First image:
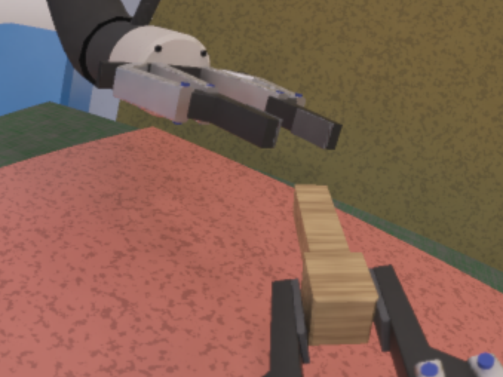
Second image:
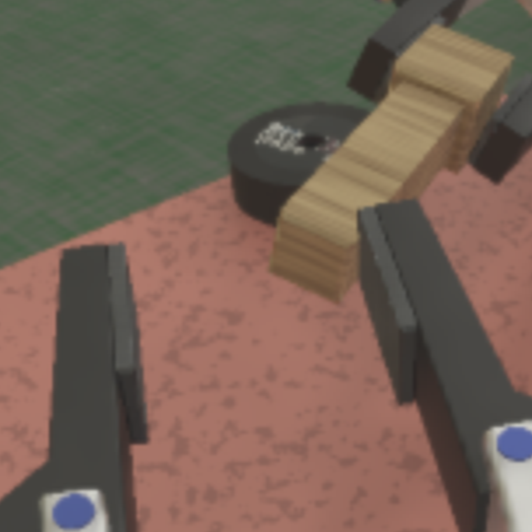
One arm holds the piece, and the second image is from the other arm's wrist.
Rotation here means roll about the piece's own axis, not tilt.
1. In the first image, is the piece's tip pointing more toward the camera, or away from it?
Away

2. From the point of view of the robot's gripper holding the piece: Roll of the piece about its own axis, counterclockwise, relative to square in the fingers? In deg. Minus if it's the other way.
-11

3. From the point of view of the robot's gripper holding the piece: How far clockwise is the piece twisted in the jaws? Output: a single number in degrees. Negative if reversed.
11
